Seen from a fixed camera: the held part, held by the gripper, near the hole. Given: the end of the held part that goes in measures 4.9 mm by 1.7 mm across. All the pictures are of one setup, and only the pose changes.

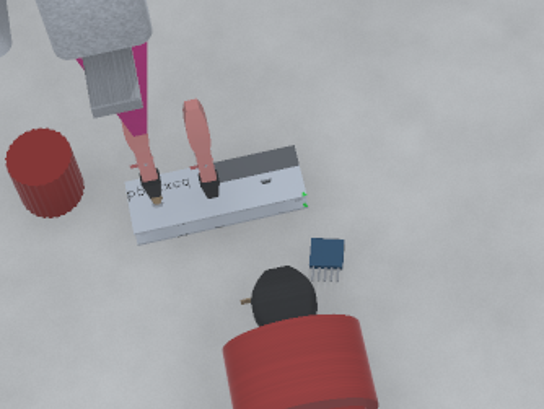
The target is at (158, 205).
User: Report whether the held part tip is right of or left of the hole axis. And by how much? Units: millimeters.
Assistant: right, 0.1 mm
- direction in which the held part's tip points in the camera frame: [0.05, 0.52, 0.85]

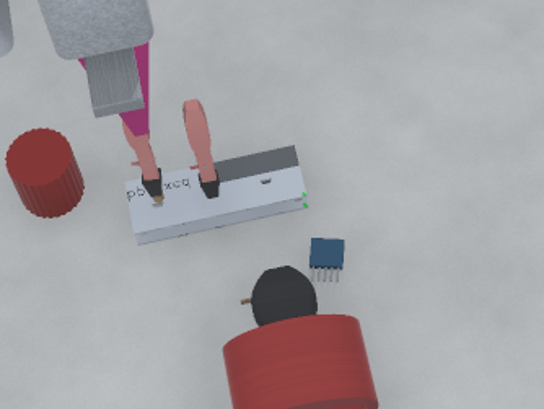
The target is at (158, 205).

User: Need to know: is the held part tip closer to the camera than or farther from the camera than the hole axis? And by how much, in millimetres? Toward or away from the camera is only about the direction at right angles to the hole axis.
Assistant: farther, 0.9 mm

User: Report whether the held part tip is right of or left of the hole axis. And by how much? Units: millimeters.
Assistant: right, 0.8 mm
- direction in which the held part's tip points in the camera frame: [0.05, 0.52, 0.85]

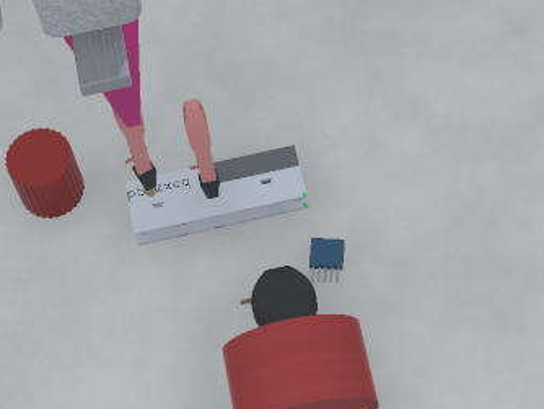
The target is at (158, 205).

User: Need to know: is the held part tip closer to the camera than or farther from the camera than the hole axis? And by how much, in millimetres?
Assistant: farther, 2.3 mm

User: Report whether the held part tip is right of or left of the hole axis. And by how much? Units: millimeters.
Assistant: left, 1.1 mm
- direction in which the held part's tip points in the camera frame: [0.06, 0.53, 0.85]

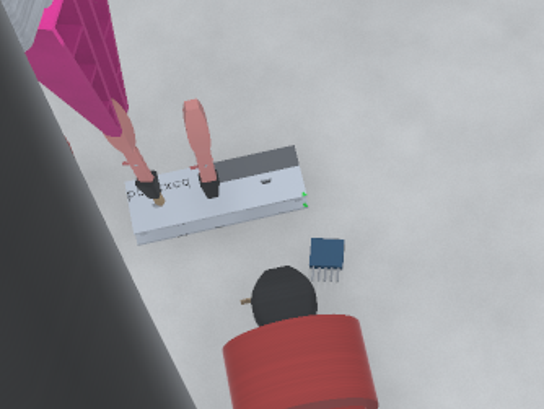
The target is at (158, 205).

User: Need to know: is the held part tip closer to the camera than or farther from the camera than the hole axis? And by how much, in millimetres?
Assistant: closer, 1.4 mm

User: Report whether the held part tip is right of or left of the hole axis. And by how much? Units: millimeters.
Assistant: right, 1.2 mm
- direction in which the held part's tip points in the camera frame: [0.19, 0.53, 0.82]

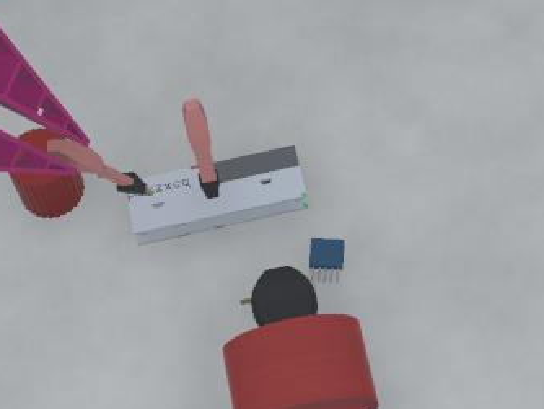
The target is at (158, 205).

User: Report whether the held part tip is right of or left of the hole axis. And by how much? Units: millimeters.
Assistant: left, 1.5 mm
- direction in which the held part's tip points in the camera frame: [0.34, 0.28, 0.90]

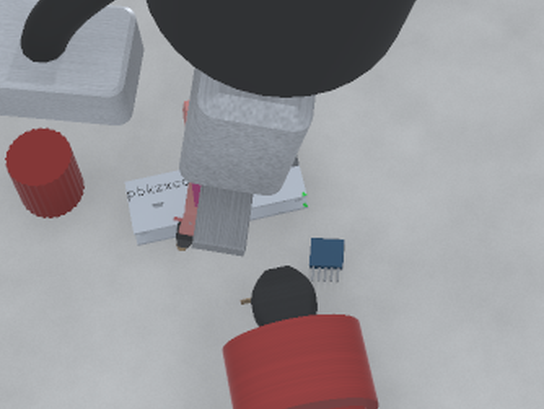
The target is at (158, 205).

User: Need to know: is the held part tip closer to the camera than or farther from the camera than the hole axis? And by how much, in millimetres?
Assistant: closer, 26.6 mm

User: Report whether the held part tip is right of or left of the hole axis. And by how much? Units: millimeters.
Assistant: right, 3.7 mm
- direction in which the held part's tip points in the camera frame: [-0.18, 0.42, 0.89]

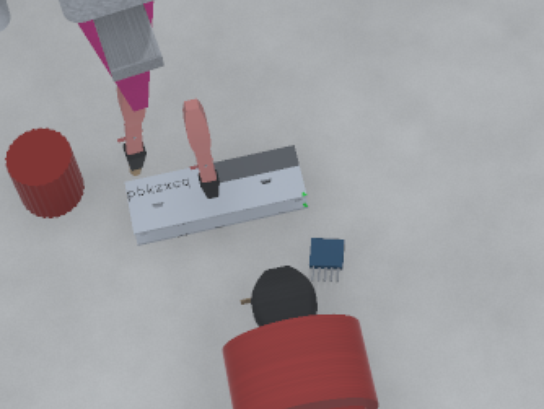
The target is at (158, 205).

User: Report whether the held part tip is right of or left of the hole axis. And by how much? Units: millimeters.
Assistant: left, 4.8 mm
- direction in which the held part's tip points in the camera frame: [-0.07, 0.47, 0.88]

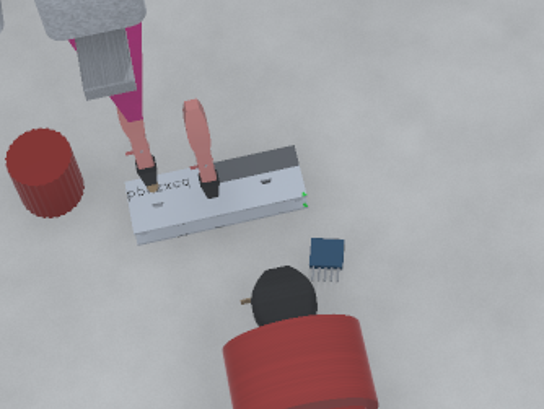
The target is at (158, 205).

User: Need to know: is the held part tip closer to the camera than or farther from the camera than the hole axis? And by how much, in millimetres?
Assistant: 0.0 mm

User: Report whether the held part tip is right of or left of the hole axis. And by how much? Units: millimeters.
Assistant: 0.0 mm
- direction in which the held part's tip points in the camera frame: [0.05, 0.52, 0.85]
